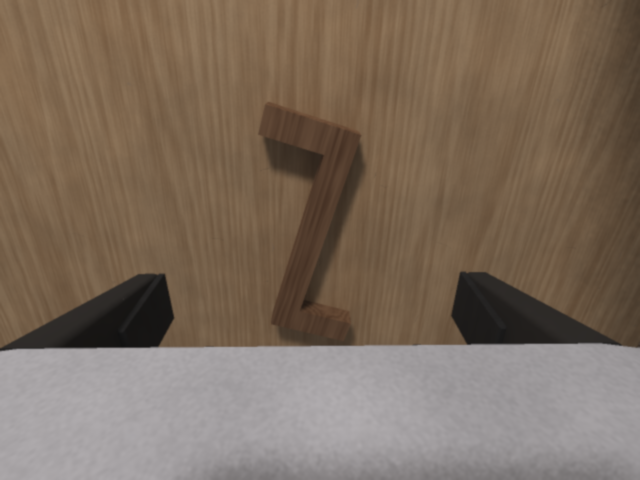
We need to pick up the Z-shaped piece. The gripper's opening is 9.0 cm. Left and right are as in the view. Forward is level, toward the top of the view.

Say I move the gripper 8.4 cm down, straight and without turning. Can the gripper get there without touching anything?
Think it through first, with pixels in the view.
Path of the gripper's tip: [313, 294] to [313, 203]
Height above the table: 14.0 cm to 5.6 cm
Nothing is in the way.
Answer: Yes

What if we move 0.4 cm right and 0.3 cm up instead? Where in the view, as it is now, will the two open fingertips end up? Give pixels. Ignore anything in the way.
[181, 301] and [472, 299]

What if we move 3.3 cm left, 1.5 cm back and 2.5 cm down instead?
[115, 291] and [343, 290]
